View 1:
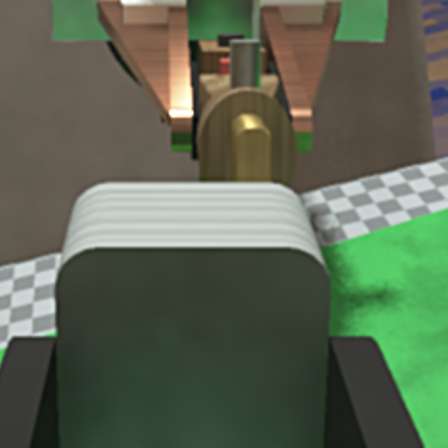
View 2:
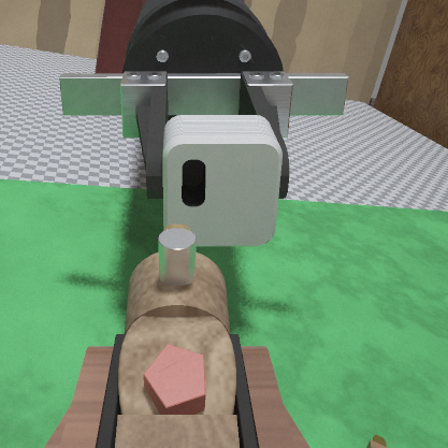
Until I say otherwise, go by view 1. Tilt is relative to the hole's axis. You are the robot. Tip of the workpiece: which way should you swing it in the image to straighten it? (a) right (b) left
b

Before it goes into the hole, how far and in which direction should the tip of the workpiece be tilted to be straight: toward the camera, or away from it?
11° away from the camera

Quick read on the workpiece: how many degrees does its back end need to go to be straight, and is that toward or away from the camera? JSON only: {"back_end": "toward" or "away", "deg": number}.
{"back_end": "toward", "deg": 11}

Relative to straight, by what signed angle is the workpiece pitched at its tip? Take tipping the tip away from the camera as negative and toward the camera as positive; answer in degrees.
+11°

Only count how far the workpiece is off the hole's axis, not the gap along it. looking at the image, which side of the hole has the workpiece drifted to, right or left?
right

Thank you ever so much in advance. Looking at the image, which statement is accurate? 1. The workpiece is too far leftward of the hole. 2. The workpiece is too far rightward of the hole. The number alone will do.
2
